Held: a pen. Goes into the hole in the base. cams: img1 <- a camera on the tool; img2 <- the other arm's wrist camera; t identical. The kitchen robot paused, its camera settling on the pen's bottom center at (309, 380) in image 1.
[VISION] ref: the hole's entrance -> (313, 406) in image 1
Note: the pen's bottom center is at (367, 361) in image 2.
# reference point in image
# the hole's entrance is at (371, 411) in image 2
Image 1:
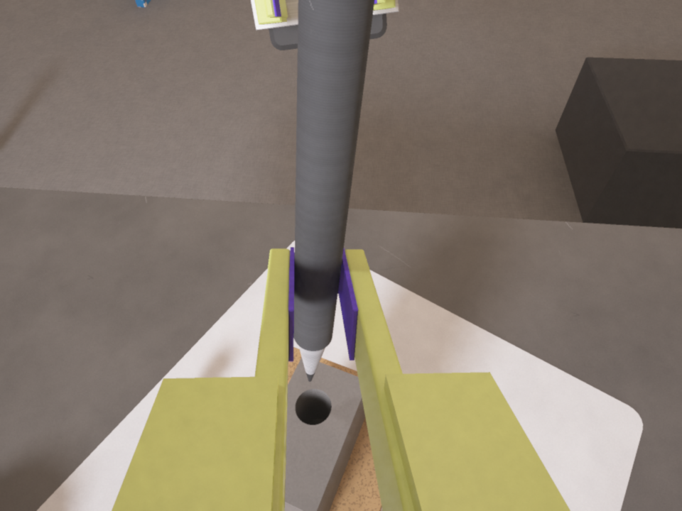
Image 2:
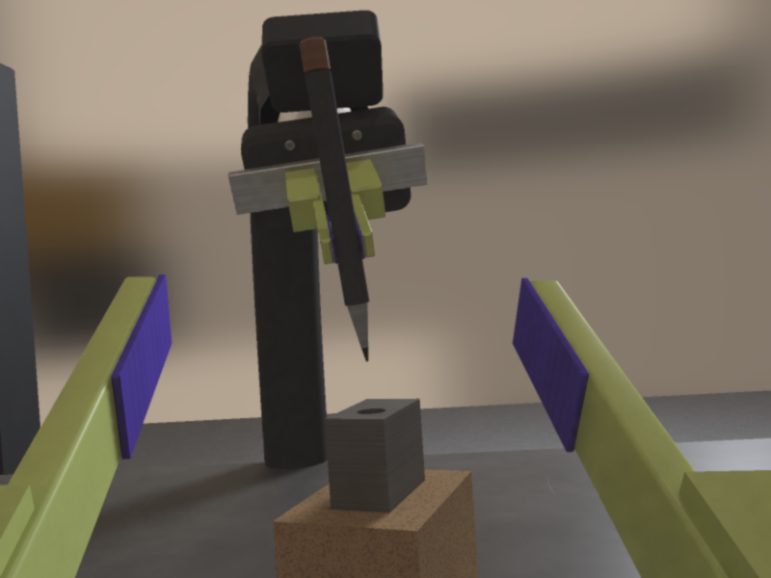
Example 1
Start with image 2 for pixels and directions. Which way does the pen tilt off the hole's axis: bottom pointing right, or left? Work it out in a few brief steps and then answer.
Bottom at (367, 361)
50 mm back along its center line: (346, 241)
If it were straight, that would be at (359, 240)
The difference has a component of 12.5 px left
At about 2.46 px/mm, that's 12.5 / 2.46 = 5.1 mm
Its rear end leans asin(5.1 / 50) = 6° that way, so its bottom points right
Answer: Right

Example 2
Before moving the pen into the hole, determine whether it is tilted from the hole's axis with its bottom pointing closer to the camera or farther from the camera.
Farther
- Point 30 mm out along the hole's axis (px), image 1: (306, 369)
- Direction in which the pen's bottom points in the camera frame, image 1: [-0.08, 0.69, 0.72]
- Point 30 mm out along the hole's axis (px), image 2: (366, 338)
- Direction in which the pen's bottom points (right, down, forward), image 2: [0.16, 0.98, 0.12]
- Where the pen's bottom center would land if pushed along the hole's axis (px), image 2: (370, 411)
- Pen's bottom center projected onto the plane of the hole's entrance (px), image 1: (314, 404)

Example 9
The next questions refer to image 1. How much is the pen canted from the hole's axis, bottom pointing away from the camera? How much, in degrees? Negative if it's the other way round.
-4

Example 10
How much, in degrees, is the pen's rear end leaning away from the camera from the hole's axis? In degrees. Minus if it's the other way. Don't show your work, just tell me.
4
